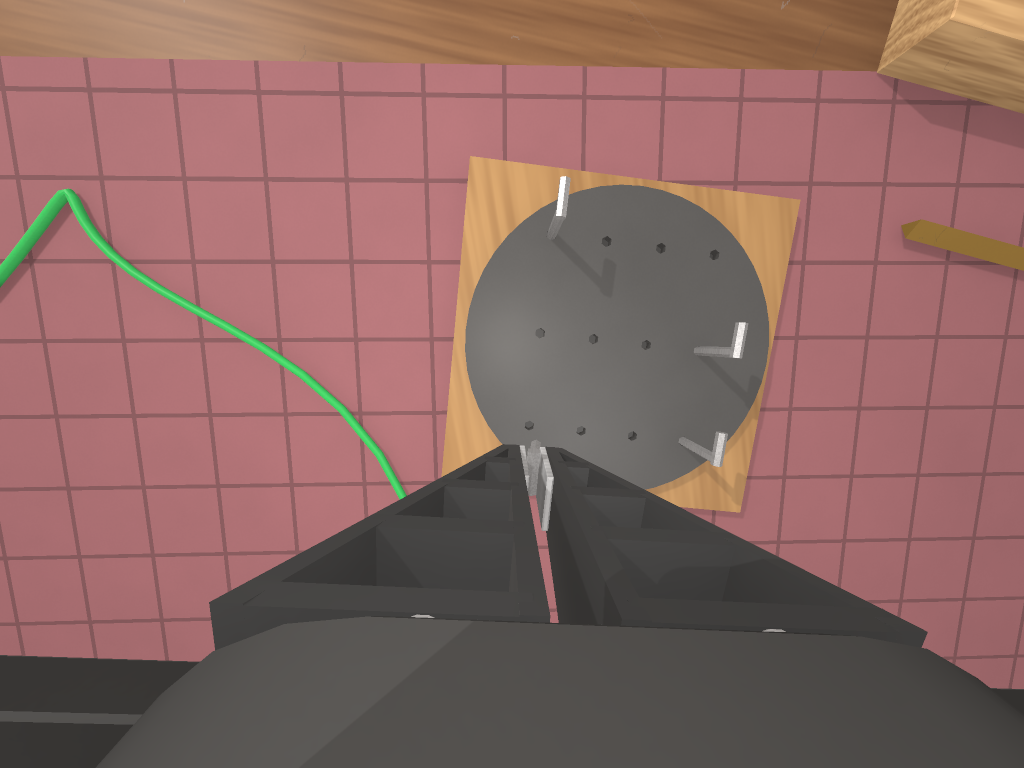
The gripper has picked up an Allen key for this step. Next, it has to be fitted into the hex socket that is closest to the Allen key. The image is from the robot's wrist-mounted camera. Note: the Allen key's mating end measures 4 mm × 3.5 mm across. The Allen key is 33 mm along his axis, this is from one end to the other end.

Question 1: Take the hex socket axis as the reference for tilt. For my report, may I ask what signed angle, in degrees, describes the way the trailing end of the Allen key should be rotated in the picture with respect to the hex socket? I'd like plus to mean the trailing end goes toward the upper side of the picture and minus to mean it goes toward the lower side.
+6°

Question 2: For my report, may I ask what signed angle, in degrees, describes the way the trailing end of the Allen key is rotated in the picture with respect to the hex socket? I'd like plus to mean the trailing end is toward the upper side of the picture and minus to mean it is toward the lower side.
-6°
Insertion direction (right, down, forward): [-0.03, -0.12, 0.99]
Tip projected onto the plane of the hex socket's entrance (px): [530, 426]

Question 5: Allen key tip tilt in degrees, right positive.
7

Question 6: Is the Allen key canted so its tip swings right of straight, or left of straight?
Right
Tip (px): [535, 444]

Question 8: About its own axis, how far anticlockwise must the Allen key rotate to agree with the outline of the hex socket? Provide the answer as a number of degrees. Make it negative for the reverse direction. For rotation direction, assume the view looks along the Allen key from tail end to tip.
-2

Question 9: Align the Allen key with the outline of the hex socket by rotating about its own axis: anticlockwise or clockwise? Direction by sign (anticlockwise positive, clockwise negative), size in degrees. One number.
-2

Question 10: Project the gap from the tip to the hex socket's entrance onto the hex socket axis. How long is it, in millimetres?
Unclear from nearly end-on: roughly 24 to 41 mm. A side view would settle it.

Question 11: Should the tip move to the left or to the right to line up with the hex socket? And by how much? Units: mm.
0.6 mm left
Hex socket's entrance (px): [529, 425]
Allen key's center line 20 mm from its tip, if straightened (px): [541, 462]
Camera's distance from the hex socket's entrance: 16.0 cm
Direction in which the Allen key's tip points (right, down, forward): [0.10, -0.22, 0.97]
